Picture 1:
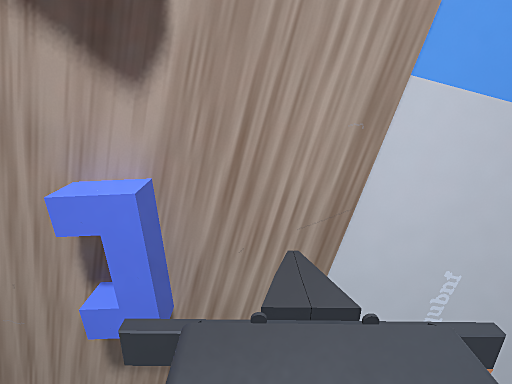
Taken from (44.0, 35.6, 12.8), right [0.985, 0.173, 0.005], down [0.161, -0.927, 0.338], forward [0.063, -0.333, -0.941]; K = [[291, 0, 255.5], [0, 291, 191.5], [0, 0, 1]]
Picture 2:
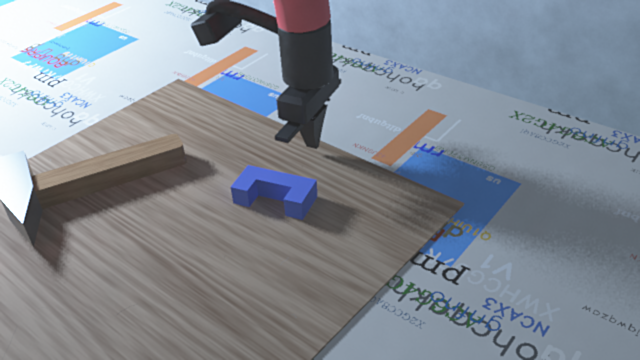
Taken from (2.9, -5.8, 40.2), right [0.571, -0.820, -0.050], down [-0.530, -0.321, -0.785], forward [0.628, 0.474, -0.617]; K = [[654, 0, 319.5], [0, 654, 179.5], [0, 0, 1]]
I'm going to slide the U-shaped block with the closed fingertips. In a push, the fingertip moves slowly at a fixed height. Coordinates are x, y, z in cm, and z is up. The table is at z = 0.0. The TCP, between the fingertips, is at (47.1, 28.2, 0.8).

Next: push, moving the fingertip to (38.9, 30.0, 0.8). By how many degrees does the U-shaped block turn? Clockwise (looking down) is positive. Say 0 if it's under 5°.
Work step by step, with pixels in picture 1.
The push goes from (292, 260) to (119, 199).
In picture 1, it goes mostly left.
The center of mass is at (125, 260).
The push's line passes above the center of mass.
Pushing left, above the center of mass, turns it counterclockwise.
Answer: -24
